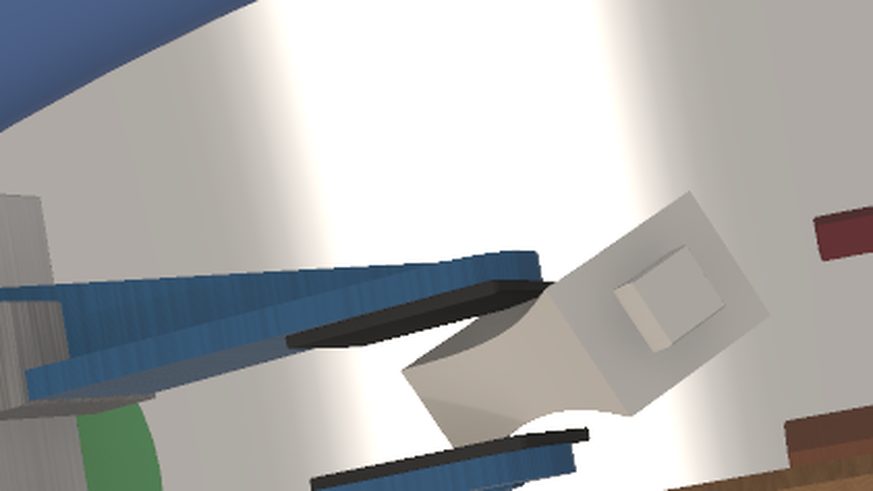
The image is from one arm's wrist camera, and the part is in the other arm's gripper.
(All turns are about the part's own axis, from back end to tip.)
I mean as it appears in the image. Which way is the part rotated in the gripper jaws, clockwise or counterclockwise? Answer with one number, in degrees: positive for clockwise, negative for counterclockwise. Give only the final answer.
-25
